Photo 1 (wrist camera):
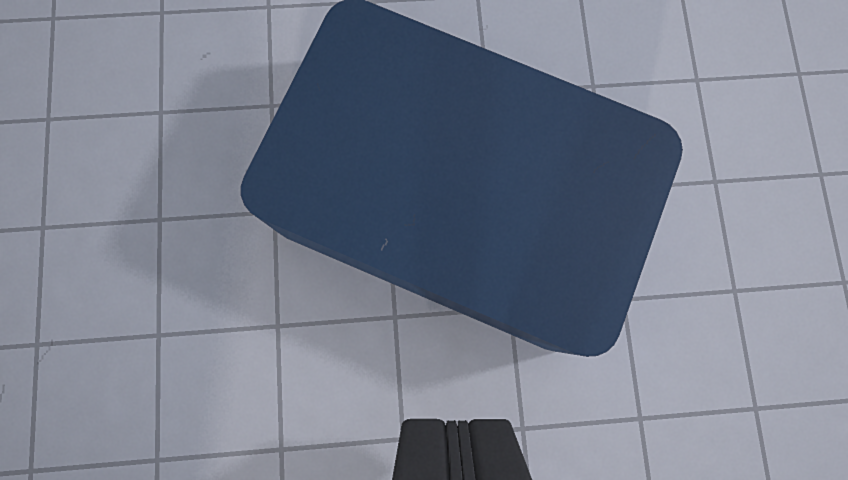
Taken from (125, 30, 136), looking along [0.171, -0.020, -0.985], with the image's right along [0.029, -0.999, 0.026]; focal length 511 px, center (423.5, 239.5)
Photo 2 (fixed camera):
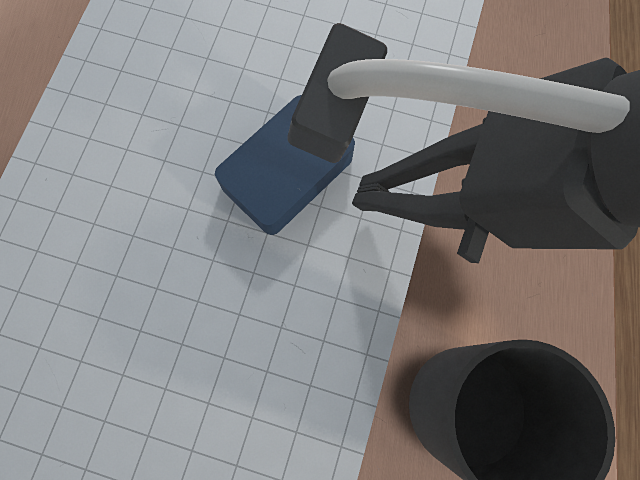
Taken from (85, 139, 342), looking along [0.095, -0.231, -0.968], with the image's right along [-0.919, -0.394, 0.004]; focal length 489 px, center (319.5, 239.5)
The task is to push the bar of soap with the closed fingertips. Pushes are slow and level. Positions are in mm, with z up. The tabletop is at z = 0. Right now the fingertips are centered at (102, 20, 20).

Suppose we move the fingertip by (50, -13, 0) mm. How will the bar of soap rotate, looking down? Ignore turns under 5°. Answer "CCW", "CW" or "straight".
CCW
